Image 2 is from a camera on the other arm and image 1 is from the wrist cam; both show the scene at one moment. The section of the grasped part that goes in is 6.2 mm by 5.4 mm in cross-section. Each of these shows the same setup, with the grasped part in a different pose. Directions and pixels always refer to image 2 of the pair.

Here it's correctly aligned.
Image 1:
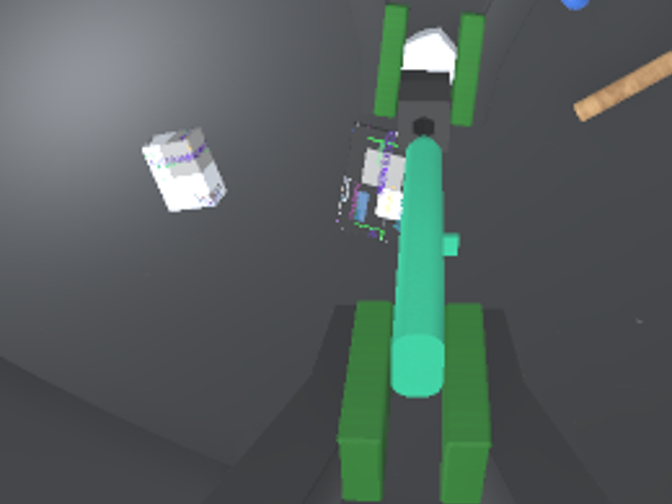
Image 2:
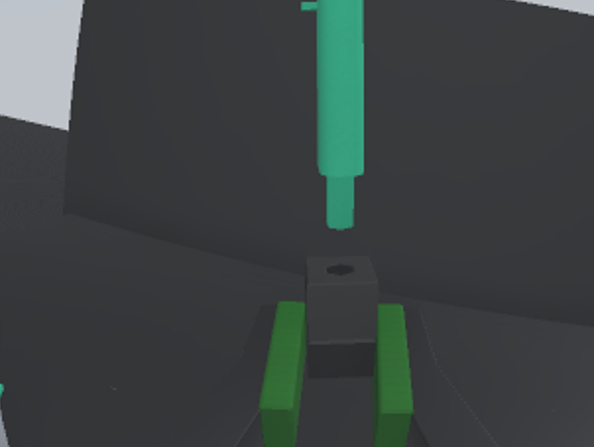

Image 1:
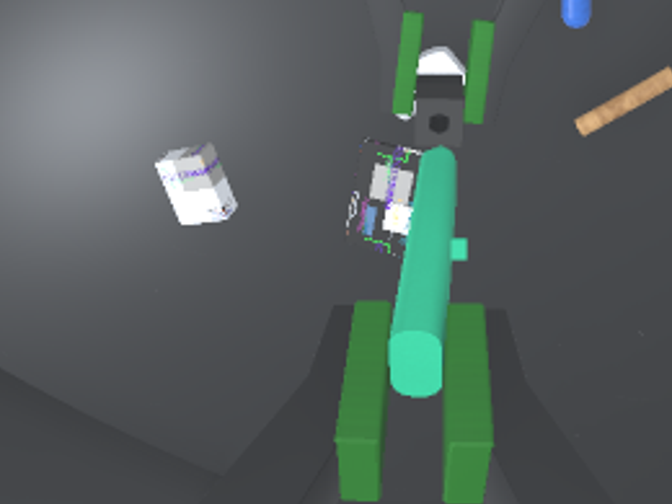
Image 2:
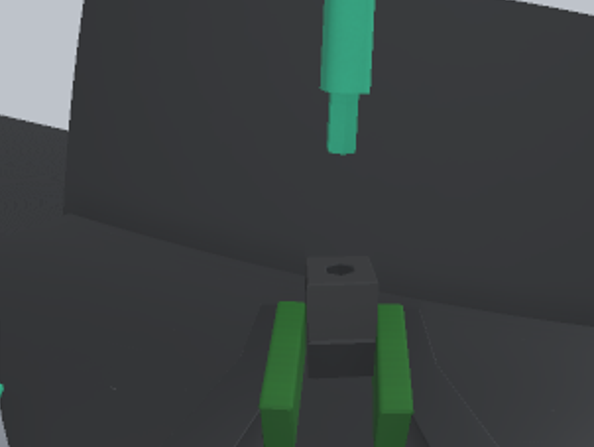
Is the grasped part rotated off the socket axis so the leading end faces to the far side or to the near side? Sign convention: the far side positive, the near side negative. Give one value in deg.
0

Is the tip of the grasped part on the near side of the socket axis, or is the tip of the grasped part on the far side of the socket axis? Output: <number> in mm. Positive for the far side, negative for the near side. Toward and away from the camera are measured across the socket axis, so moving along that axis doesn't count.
-2.3

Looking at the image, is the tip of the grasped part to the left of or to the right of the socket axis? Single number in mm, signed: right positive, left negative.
0.2

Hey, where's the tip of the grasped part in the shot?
(340, 151)

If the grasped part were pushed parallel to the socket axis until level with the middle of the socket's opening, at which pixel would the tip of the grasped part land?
(340, 272)

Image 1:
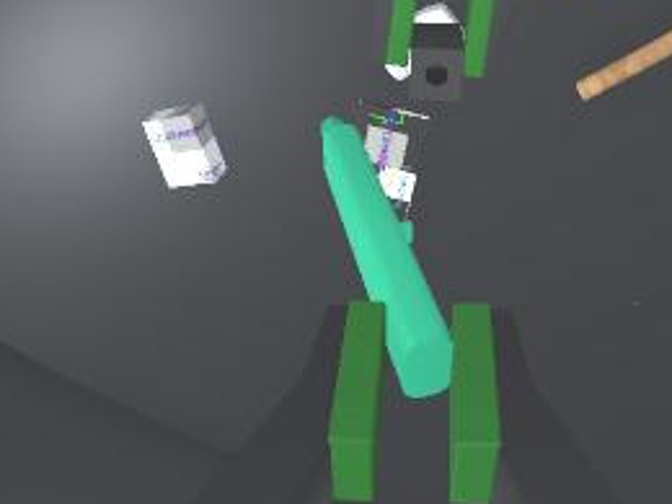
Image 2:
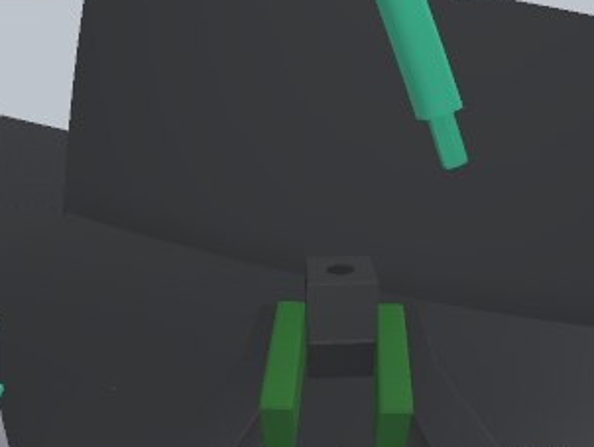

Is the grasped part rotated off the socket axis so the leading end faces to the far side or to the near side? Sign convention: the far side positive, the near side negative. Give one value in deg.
-2

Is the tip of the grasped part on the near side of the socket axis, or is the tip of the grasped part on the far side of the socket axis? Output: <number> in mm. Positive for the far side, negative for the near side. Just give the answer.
11.3

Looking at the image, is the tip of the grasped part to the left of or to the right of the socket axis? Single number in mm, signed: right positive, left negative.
24.9

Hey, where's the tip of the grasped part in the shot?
(455, 164)

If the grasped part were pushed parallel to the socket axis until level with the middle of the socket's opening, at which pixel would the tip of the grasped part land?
(451, 253)

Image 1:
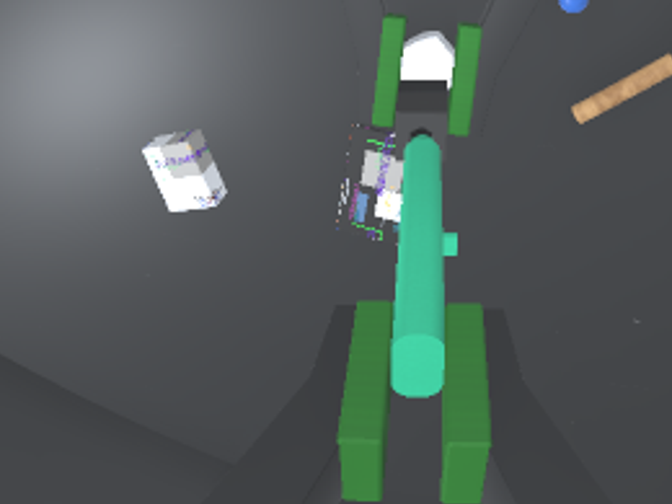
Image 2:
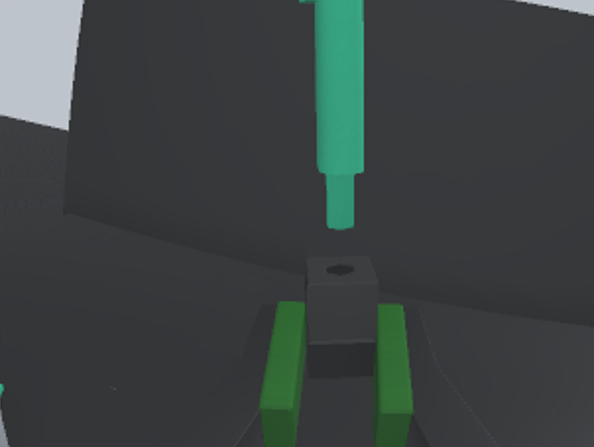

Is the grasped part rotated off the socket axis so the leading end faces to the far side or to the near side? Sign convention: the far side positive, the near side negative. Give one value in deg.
0

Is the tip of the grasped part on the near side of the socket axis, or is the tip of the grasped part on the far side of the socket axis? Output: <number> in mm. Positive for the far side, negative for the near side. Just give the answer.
-4.4

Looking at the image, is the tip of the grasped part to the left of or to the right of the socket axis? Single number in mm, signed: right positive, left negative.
0.0

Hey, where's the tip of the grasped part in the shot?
(340, 225)

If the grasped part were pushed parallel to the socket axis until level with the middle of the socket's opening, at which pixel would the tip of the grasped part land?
(339, 276)

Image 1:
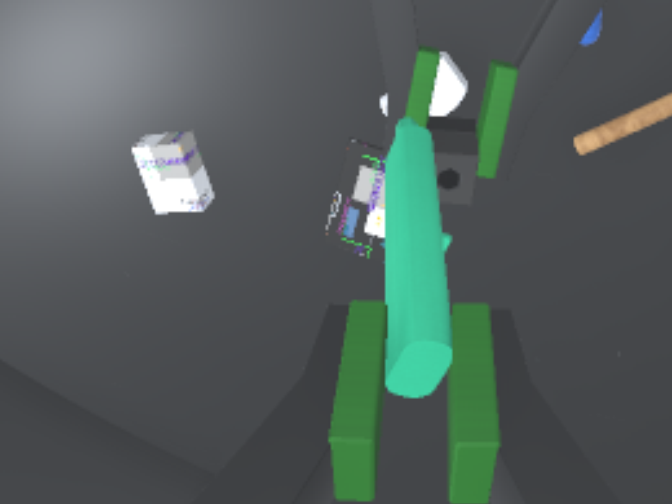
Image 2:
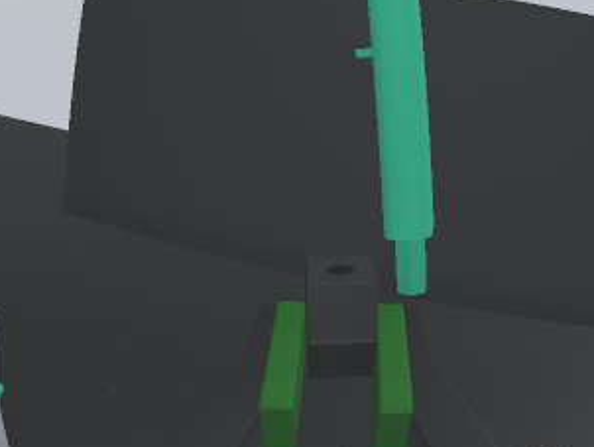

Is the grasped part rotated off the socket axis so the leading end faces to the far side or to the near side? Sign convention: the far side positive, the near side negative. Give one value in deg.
-4

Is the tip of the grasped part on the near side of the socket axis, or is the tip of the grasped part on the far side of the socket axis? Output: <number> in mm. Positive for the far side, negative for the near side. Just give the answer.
-13.4

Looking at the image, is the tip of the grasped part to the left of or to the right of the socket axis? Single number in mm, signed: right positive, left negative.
14.8

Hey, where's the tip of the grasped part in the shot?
(412, 290)

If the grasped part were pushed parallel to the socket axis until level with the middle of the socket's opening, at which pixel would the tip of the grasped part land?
(411, 296)

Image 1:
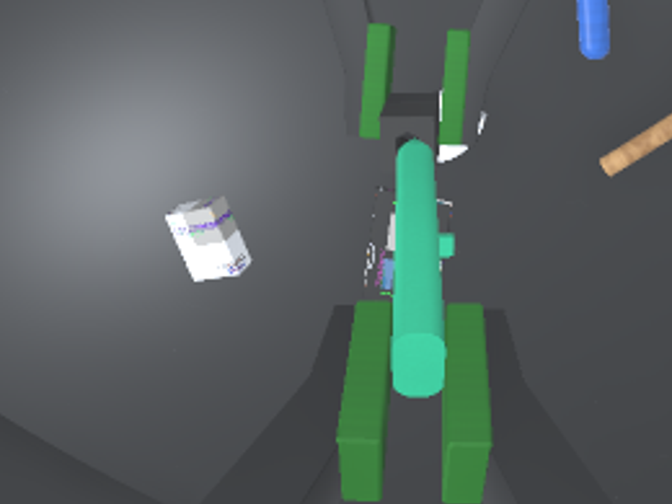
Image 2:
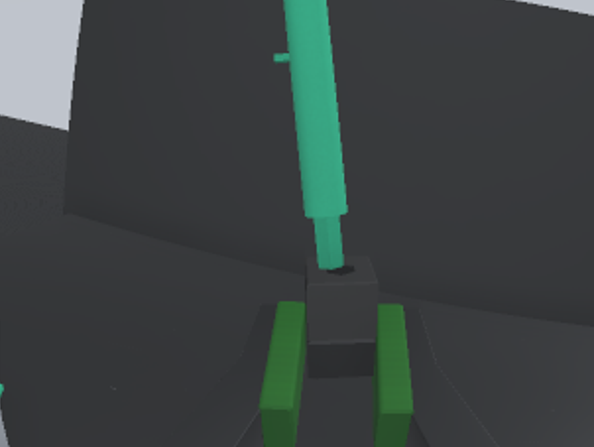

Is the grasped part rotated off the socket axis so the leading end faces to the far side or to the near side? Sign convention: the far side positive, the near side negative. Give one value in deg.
-6

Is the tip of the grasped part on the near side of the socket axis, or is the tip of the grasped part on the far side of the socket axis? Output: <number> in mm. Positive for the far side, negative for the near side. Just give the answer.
0.4

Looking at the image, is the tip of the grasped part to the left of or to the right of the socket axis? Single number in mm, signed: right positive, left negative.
-1.9

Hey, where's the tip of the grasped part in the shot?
(331, 265)

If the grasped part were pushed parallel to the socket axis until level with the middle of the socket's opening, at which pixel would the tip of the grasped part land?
(331, 268)
